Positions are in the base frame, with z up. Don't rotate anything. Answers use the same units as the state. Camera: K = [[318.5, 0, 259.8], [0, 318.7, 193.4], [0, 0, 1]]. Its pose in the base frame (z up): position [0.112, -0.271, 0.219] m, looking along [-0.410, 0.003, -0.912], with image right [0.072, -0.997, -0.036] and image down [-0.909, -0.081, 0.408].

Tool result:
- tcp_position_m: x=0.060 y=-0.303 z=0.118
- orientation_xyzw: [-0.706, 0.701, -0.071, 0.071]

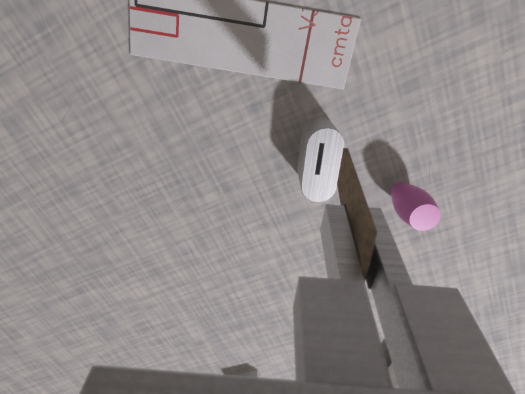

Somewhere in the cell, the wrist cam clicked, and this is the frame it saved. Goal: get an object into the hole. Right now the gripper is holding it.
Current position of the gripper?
x=0.060 y=-0.303 z=0.118

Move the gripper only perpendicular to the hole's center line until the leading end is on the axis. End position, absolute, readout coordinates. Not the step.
x=0.052 y=-0.297 z=0.118
